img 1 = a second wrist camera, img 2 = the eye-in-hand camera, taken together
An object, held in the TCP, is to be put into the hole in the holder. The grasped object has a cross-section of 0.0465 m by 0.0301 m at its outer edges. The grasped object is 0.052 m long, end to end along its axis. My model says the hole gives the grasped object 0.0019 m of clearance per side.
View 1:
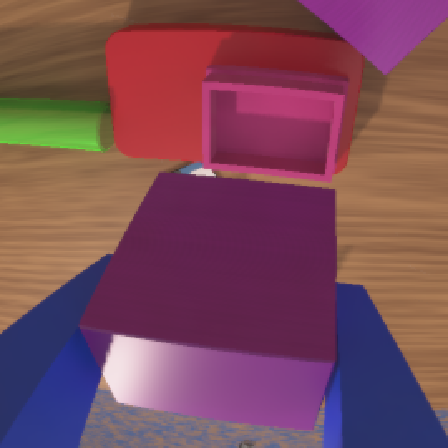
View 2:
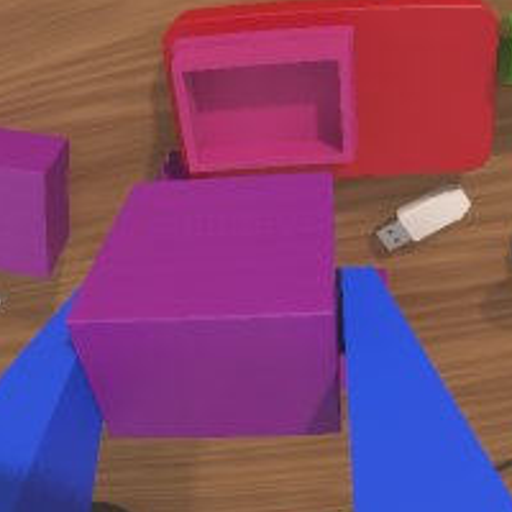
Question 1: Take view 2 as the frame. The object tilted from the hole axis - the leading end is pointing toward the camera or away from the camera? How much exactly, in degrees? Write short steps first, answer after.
Leading end at (238, 232)
50 mm back along its center line: (209, 377)
If it were straight, that would be at (214, 388)
The difference has a component of 10.0 px toward the camera
At about 3.61 px/mm, that's 10.0 / 3.61 = 2.8 mm
Its tail end leans asin(2.8 / 50) = 3° that way, so its leading end points away from the camera
Final answer: Away, 3°

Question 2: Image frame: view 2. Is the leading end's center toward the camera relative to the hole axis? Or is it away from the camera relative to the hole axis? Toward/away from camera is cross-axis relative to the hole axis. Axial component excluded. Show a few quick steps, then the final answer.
View 2: leading end at (238, 232), hole at (264, 113)
View 1: leading end at (244, 223), hole at (269, 132)
Let g be the gap along the axis, d the offset away from view 2's camera, and s the offset to the right in view 2
s ≈ -1.3 mm
In view 2 it looks 29.1 mm out along the axis: 0.42 g + 0.91 d + 0.01 s = 29.1
In view 1 it looks 26.0 mm out along the axis: 0.41 g - 0.91 d - 0.04 s = 26.0
Solving: g = 66.3 mm, d = 1.4 mm
Final answer: Away
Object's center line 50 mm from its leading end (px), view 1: (207, 381)
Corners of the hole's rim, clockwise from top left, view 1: (209, 89), (335, 101), (324, 175), (210, 163)
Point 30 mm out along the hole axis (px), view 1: (258, 165)
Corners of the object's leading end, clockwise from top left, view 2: (137, 184), (330, 172), (336, 277), (160, 285)
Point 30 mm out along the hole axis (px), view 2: (256, 156)
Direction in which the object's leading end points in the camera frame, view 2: [-0.04, -0.55, 0.83]
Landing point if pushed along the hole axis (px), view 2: (259, 116)
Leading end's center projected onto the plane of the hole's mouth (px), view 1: (273, 130)
